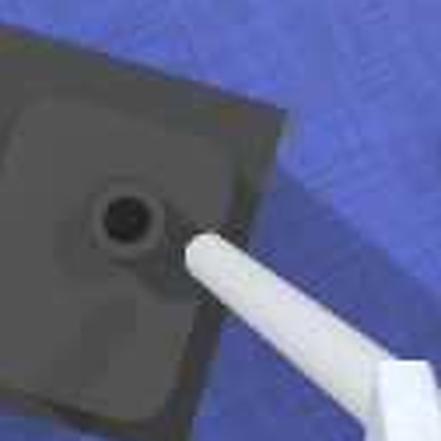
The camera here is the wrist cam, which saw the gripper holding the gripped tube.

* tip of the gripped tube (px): (208, 257)
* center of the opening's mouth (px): (128, 220)
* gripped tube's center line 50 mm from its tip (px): (303, 331)
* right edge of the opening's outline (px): (152, 220)
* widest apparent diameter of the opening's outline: 49 px
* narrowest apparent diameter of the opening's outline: 48 px
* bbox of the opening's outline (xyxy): [103, 196, 152, 245]
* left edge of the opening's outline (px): (103, 221)
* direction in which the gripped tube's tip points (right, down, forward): [-0.13, -0.05, 0.99]
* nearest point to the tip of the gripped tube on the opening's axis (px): (133, 227)
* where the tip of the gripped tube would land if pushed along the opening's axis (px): (199, 249)

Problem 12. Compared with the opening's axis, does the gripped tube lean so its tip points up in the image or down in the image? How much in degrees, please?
up, 3°

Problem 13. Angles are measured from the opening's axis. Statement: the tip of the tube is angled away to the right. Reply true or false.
false

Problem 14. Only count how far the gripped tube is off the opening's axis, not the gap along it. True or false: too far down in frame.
True

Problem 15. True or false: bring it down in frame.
False
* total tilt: 6°
